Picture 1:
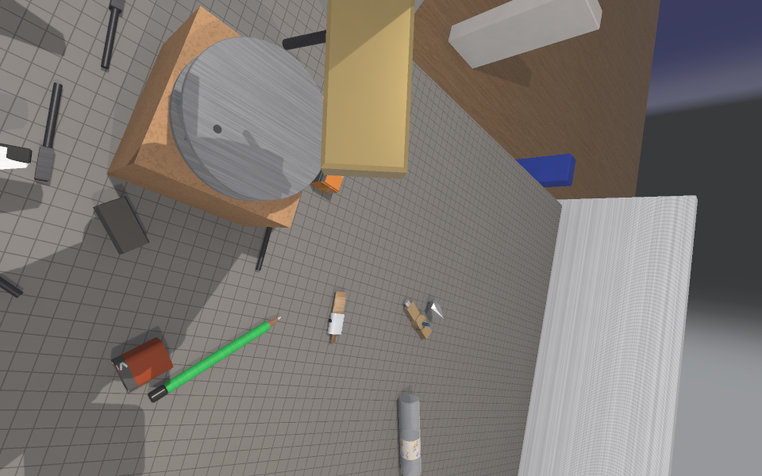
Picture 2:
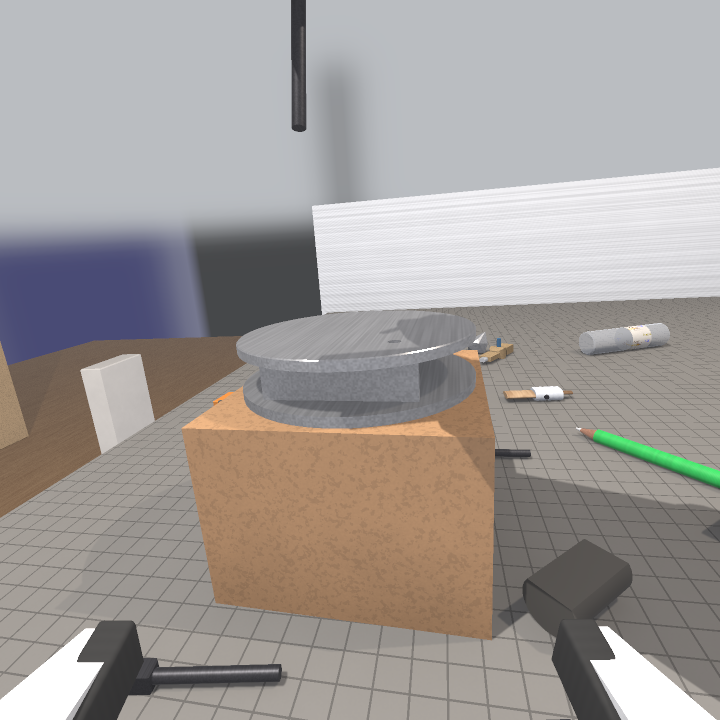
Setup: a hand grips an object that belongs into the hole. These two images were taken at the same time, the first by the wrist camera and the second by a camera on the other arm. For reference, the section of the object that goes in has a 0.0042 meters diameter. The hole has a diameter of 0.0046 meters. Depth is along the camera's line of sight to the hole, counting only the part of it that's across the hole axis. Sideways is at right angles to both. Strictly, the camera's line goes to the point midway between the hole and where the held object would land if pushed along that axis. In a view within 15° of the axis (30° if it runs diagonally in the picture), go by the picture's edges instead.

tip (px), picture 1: (286, 44)
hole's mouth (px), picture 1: (217, 129)
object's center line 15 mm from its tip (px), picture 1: (313, 38)
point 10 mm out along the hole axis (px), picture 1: (225, 125)
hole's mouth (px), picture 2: (394, 341)
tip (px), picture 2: (298, 128)
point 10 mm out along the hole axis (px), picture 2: (393, 311)
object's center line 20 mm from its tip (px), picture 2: (298, 55)
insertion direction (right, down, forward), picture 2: [0.07, 0.96, 0.26]
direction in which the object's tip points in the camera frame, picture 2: [0.00, 1.00, 0.05]
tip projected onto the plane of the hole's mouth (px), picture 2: (320, 347)
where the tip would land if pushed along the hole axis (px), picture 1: (221, 83)
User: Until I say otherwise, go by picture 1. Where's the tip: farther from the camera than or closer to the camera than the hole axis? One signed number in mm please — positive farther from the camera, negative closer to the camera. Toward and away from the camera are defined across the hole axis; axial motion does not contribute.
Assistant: 15.7
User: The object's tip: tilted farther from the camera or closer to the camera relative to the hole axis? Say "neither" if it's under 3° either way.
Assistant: closer
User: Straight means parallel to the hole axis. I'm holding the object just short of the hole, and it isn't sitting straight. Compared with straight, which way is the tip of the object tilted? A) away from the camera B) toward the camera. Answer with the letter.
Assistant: B
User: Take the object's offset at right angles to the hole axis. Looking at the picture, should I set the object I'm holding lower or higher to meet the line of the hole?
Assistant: lower
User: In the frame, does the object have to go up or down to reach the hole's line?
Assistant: It has to go down in the frame.
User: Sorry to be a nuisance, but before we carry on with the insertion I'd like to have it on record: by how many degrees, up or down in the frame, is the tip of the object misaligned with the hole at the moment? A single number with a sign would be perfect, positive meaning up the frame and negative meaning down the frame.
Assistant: +11°
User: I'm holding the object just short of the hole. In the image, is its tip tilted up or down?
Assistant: Up
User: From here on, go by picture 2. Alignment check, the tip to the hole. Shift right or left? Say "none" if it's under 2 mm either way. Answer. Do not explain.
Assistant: right
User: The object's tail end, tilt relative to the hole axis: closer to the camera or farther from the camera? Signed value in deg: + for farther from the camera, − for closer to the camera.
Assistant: 12
